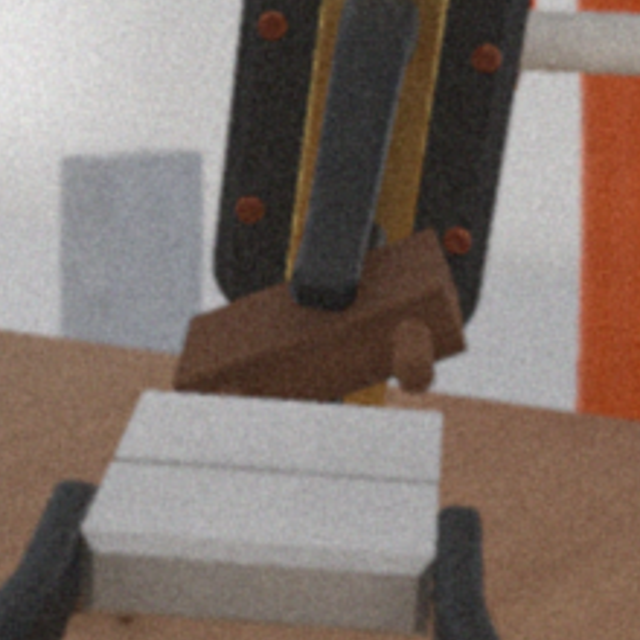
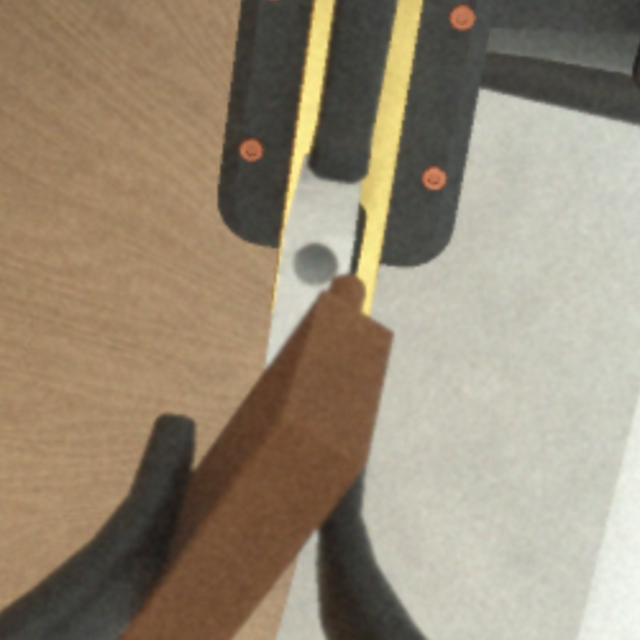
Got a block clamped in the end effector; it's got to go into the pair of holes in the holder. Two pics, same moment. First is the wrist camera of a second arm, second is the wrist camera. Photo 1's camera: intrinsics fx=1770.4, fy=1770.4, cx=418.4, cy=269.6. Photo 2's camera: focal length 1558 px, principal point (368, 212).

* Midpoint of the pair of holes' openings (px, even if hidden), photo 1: (291, 438)
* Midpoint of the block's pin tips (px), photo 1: (317, 413)
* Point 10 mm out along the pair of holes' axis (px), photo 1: (300, 400)
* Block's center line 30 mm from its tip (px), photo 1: (322, 330)
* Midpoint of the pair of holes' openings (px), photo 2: (301, 351)
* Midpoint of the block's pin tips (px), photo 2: (296, 360)
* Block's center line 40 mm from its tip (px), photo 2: (233, 554)
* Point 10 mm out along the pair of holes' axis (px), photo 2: (295, 385)
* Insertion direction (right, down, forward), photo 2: [0.03, -0.32, 0.95]
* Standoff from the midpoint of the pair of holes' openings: 7.8 mm
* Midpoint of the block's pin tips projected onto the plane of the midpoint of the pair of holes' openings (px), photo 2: (301, 334)
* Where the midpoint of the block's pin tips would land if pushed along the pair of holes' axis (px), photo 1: (311, 442)

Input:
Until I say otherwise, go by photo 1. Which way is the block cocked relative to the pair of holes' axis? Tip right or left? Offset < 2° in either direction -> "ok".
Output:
Right

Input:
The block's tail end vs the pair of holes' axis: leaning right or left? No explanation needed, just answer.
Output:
Left

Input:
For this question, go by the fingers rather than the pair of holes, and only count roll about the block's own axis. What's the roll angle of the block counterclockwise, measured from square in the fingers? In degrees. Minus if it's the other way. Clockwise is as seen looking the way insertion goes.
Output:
-29

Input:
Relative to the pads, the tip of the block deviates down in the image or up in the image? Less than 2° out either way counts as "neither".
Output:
Up

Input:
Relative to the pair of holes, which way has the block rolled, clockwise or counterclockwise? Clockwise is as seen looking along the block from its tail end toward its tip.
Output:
Clockwise

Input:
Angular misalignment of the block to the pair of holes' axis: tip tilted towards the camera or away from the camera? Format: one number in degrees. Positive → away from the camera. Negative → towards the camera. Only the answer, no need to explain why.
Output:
-4

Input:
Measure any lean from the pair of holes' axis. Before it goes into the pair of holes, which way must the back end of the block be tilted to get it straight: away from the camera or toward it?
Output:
The back end must be tilted 4° toward the camera.
